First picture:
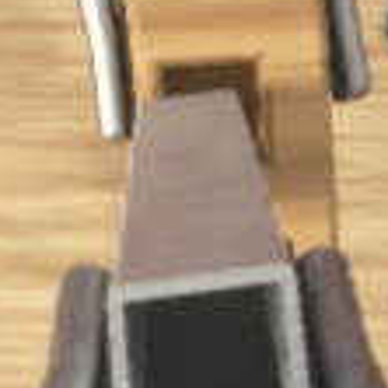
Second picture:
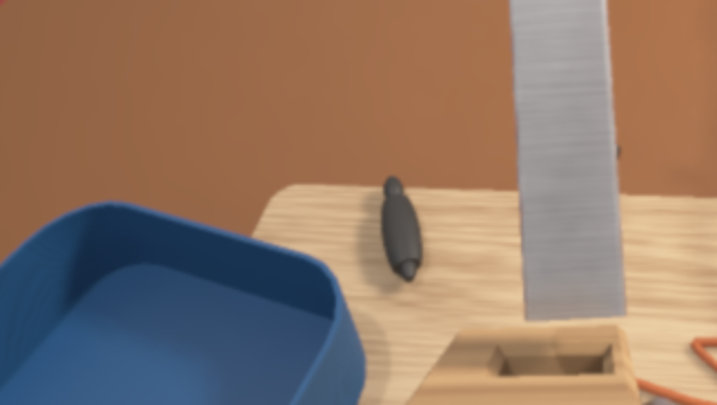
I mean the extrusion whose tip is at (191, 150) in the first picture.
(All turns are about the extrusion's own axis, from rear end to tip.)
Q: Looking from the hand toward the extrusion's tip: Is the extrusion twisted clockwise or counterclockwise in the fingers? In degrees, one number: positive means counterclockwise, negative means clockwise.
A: +3.0

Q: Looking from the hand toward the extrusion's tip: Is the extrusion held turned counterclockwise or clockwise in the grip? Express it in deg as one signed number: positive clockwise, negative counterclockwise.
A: -3.0
